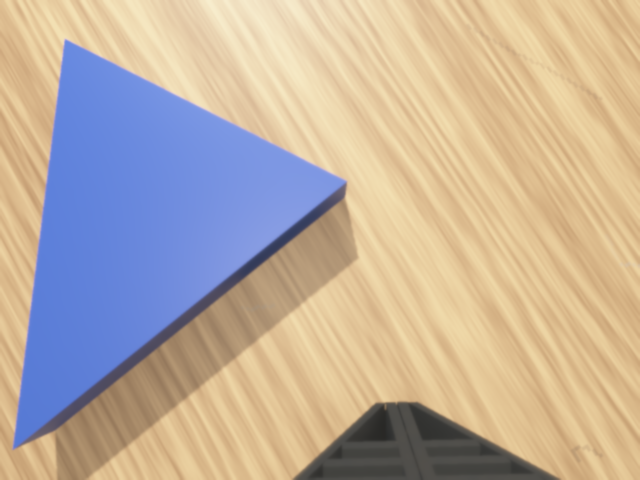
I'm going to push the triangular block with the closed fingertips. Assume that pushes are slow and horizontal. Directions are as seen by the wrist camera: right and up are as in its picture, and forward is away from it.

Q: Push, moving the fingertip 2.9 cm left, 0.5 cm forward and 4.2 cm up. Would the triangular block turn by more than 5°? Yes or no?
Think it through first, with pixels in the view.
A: The push goes from (396, 445) to (226, 195).
In the view, it goes mostly up.
The center of mass is at (155, 223). Projected to the push's height, it's at (159, 225).
The push's line passes right of the center of mass.
Pushing up, right of the center of mass, turns it counterclockwise.
Answer: Yes
